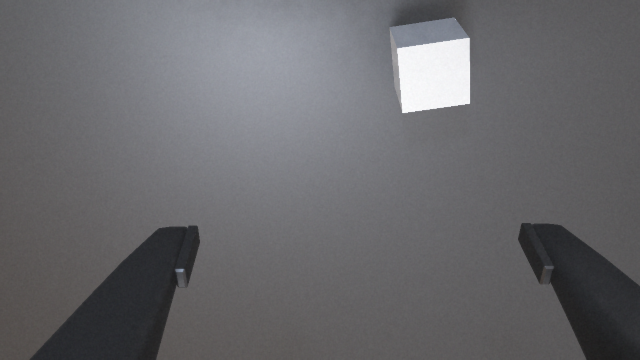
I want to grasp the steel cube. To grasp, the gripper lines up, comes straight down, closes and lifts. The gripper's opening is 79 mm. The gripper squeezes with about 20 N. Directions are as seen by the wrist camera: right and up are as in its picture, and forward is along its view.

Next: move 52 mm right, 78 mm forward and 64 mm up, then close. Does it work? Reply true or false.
true

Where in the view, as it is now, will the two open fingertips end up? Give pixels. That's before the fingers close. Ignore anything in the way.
(378, 48) and (582, 47)

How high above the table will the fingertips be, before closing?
12 mm

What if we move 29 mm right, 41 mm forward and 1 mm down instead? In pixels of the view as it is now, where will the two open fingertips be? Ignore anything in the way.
(317, 224) and (564, 222)

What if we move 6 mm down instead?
(199, 259) and (519, 256)
